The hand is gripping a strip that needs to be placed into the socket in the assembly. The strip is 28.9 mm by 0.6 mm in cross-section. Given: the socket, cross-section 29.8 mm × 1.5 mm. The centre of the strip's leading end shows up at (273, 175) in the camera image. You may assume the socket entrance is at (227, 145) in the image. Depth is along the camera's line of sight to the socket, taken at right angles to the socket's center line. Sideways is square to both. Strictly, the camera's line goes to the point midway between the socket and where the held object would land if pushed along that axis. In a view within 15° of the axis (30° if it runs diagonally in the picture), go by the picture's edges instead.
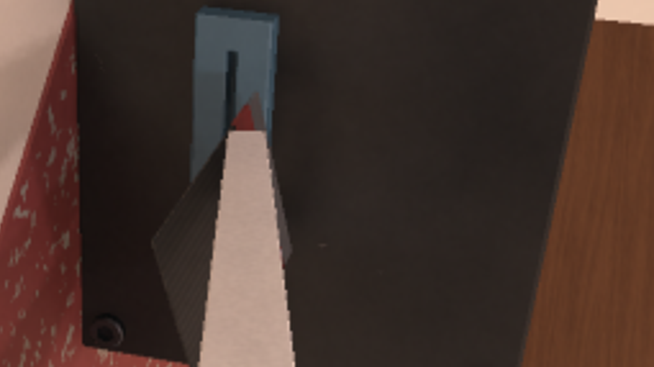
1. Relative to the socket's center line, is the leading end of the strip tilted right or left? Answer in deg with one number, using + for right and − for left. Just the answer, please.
1
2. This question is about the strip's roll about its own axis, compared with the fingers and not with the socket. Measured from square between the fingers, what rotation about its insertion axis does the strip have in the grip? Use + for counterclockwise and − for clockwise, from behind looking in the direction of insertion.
12°
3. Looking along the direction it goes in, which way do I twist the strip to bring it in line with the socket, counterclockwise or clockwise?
Twist it 12° clockwise.
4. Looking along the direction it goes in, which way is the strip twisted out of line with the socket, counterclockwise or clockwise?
It's twisted 12° counterclockwise out of line.
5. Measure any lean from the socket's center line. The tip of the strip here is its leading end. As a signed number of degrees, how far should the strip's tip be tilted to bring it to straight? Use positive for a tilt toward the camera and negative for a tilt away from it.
-13°
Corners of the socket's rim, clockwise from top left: (226, 51), (236, 52), (227, 231), (218, 229)
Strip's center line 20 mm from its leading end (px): (229, 251)
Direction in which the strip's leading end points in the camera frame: [0.33, -0.57, 0.75]
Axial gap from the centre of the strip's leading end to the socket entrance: 2.5 mm
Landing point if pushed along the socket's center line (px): (277, 168)
